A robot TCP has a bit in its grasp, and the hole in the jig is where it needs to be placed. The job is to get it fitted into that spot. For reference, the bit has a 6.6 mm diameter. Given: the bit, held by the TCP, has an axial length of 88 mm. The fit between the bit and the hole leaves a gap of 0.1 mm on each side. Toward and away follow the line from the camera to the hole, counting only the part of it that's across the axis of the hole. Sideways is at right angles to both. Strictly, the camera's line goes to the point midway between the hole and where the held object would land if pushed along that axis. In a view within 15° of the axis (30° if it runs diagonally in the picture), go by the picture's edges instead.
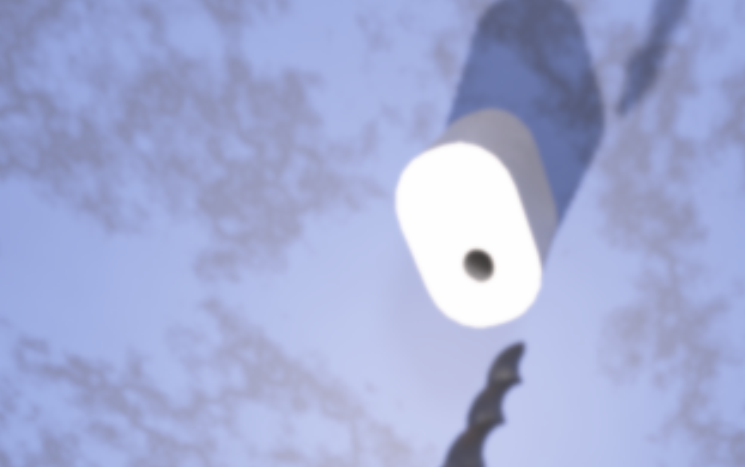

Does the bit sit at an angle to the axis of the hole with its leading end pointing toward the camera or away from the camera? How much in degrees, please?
0°

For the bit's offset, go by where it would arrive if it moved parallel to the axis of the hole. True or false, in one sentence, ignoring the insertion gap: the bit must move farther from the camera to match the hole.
False, it must not move farther from the camera.

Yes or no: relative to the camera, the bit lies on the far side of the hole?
Yes
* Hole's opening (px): (478, 265)
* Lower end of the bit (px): (515, 355)
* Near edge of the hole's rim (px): (485, 250)
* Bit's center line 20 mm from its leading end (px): (494, 399)
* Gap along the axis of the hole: 23 mm
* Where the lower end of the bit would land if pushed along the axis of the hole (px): (530, 312)
